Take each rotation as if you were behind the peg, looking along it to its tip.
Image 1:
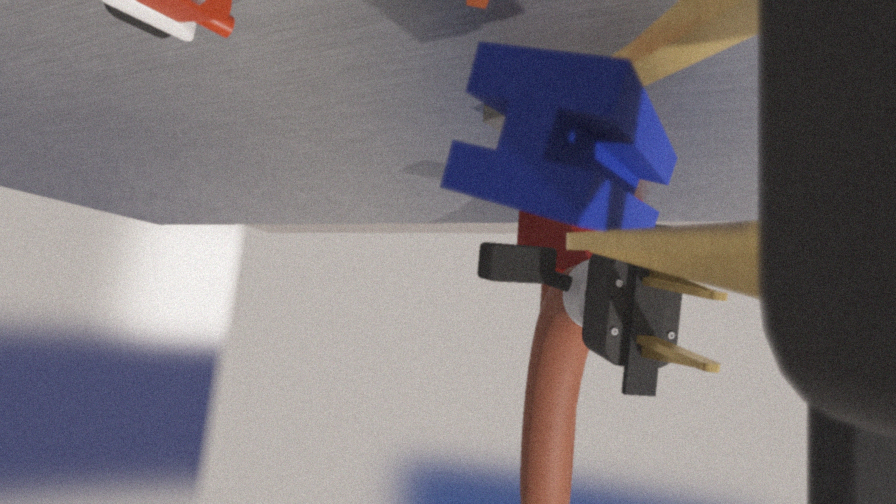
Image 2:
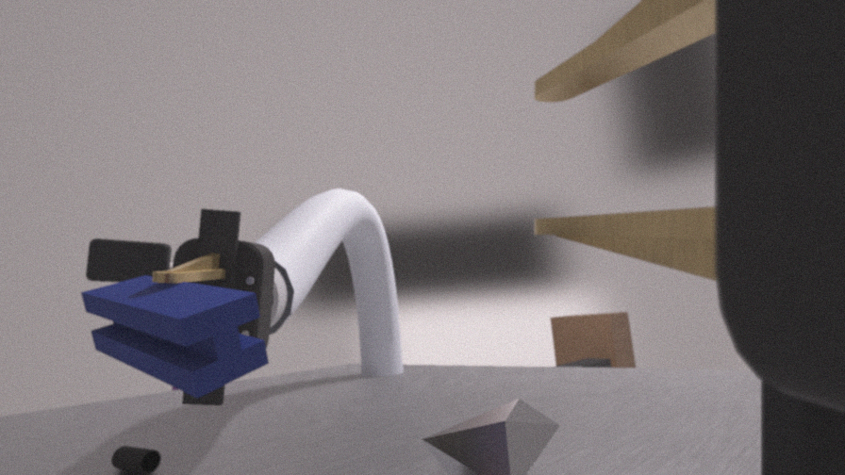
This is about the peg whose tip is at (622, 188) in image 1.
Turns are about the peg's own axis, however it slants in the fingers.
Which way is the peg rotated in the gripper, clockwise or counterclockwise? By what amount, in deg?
17° clockwise
